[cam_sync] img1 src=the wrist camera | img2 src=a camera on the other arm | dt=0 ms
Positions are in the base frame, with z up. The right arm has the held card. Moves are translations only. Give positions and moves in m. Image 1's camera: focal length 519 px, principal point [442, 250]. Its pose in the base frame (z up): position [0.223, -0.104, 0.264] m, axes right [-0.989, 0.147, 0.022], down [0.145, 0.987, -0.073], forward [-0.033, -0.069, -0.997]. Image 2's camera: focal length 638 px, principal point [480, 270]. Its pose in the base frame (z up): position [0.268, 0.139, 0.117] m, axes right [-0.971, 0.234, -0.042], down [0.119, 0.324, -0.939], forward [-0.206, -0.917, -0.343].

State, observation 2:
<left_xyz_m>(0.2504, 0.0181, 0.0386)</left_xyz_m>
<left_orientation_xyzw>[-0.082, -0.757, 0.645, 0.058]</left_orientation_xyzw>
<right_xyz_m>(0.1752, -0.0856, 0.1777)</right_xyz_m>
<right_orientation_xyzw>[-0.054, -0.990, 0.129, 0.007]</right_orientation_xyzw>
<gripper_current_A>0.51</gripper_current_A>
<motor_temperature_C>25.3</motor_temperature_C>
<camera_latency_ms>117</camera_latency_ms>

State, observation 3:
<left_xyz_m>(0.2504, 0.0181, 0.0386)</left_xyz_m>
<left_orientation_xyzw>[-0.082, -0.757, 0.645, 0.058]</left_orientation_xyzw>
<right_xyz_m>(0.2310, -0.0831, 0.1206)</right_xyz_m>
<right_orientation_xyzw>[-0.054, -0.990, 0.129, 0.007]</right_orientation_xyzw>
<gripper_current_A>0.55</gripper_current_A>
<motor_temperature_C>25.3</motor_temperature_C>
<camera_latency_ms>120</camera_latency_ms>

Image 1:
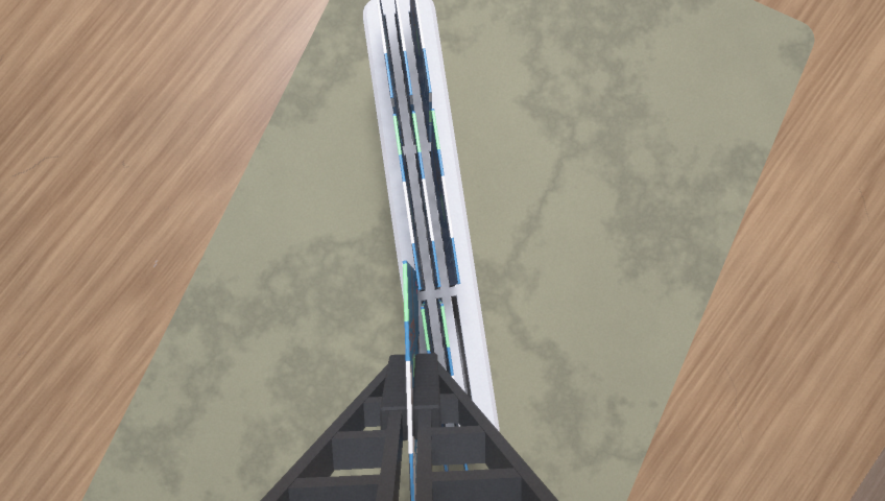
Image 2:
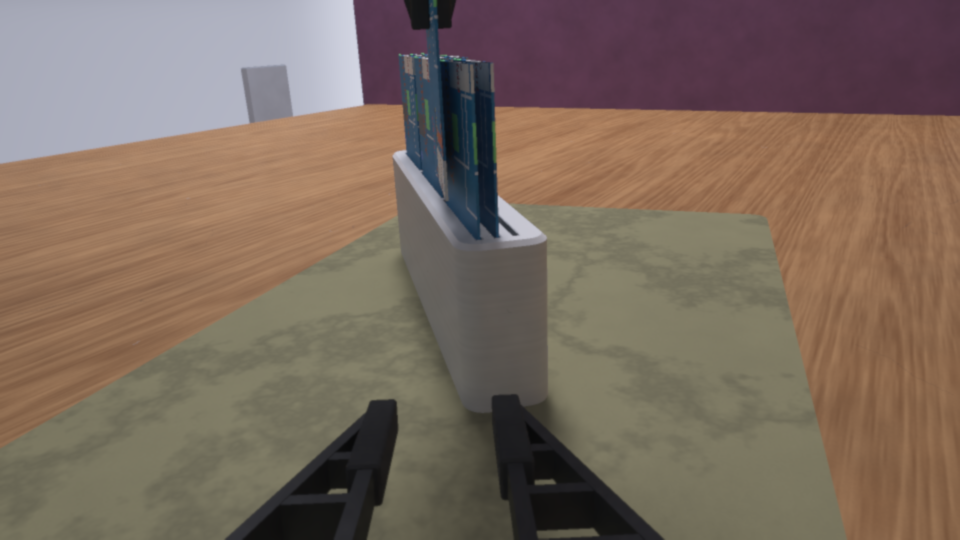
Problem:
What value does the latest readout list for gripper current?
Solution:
0.55 A

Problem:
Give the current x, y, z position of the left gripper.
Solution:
(0.2504, 0.0181, 0.0386)
